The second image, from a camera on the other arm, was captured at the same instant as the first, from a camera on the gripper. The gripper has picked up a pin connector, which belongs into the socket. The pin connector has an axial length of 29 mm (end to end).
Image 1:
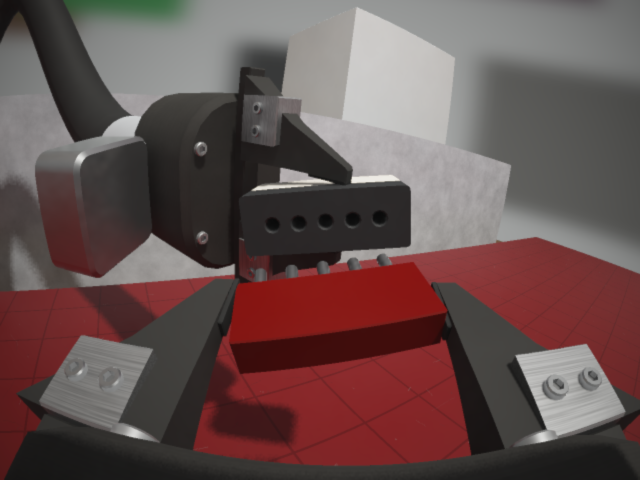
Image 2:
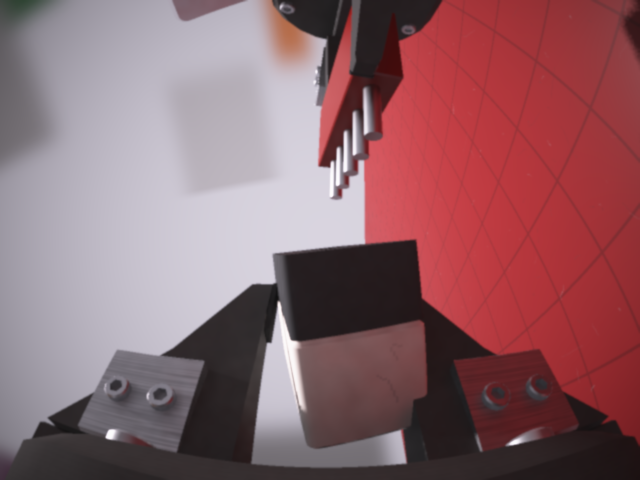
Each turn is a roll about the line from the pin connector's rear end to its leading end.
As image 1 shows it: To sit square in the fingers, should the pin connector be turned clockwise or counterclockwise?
clockwise
